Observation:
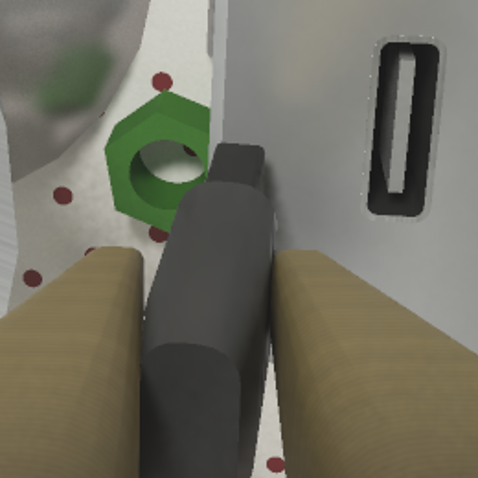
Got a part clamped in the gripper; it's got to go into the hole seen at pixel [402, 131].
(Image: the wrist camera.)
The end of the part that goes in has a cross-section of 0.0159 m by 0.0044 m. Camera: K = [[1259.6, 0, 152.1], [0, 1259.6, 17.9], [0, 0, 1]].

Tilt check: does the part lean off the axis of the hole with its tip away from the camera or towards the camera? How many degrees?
away, 1 degree
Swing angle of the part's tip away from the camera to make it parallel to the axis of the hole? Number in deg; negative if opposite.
-1
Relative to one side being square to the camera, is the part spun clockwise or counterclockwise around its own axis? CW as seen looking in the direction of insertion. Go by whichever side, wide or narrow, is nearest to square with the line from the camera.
counterclockwise
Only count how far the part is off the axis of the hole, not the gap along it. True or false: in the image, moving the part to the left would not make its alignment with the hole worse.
False
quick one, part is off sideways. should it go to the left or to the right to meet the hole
to the right
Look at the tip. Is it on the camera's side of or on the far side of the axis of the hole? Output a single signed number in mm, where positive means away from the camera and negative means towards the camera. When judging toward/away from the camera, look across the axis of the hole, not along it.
6.6
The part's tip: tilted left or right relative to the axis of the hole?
right
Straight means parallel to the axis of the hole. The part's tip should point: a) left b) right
a
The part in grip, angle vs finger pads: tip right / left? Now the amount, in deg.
right, 9 degrees
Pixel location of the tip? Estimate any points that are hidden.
x=237, y=224
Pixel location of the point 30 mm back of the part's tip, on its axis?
x=190, y=431
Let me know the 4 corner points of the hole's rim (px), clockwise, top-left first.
x=381, y=41, x=440, y=44, x=422, y=217, x=366, y=214
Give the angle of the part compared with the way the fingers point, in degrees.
9 degrees
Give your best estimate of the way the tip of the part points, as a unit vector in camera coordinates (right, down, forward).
[0.17, -0.31, 0.94]
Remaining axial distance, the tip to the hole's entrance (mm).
2.2 mm
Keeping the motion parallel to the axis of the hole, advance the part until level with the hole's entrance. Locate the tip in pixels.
x=238, y=213
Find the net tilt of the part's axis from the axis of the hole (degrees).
5 degrees
